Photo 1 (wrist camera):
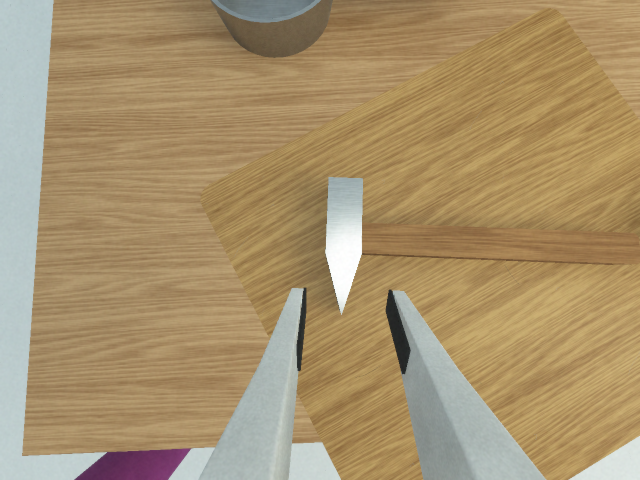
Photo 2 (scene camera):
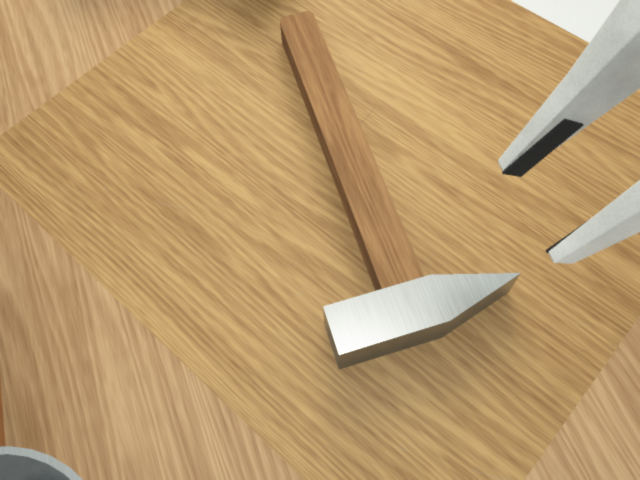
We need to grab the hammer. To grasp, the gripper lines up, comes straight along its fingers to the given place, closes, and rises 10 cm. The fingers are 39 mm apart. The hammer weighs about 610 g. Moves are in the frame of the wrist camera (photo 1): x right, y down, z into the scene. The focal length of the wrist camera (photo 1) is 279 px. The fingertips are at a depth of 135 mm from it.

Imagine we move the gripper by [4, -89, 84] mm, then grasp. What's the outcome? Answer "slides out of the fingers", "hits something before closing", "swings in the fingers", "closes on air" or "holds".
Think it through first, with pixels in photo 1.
Open fingertips: [317, 162] and [366, 163]
Their height above the table: 39 mm
Way in: clear.
Between the pads: nothing. They close 11 mm to the side of it.
Answer: closes on air
